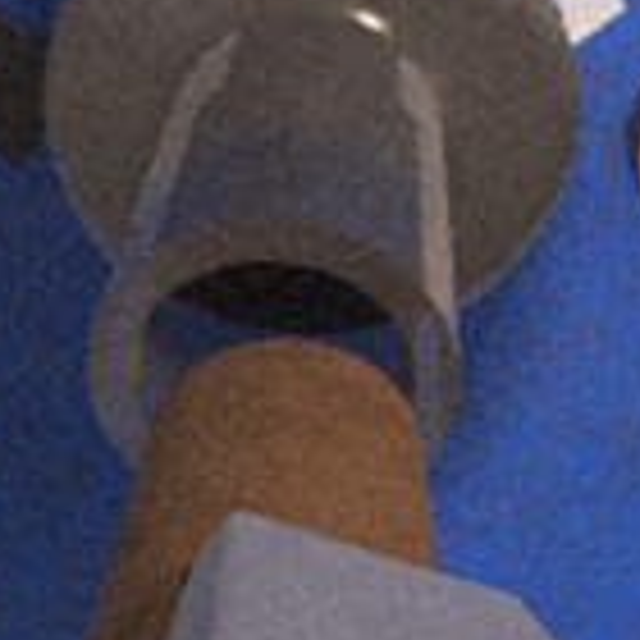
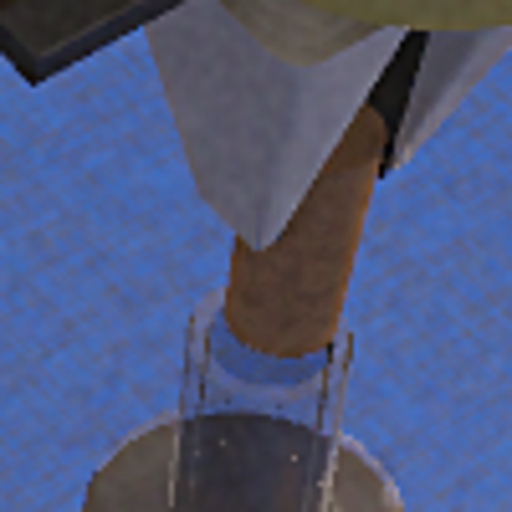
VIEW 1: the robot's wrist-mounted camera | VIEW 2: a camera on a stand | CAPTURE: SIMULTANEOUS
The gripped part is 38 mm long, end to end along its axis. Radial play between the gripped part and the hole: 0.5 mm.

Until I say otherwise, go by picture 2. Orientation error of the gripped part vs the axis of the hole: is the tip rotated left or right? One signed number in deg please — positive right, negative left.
-2
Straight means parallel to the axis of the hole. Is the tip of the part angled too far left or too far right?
Too far left
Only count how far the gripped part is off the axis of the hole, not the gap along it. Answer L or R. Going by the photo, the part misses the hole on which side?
R
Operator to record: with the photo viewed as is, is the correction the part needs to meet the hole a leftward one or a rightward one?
Leftward
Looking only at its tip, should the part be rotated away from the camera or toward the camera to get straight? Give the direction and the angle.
Away from the camera, 3°
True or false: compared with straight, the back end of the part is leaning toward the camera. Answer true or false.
false
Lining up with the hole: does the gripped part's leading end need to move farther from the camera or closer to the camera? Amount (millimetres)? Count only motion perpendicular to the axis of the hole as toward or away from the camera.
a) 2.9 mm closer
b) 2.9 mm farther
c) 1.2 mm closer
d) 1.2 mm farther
d
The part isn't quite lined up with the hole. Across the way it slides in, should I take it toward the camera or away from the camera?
away
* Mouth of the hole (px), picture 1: [272, 384]
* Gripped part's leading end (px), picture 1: [285, 457]
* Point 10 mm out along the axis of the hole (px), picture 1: [258, 476]
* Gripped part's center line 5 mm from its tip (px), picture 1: [281, 503]
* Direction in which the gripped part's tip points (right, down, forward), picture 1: [0.08, -0.25, 0.96]
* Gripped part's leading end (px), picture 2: [281, 315]
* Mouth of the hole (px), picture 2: [270, 339]
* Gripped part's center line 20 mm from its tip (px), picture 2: [300, 218]
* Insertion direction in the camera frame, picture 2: [0.01, 0.64, 0.77]
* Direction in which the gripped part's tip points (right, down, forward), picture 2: [-0.05, 0.68, 0.73]
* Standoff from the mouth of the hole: 6.8 mm
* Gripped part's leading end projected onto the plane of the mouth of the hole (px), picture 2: [276, 346]
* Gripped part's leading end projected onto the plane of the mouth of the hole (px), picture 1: [292, 396]
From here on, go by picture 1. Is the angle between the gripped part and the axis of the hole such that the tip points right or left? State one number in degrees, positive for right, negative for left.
-1
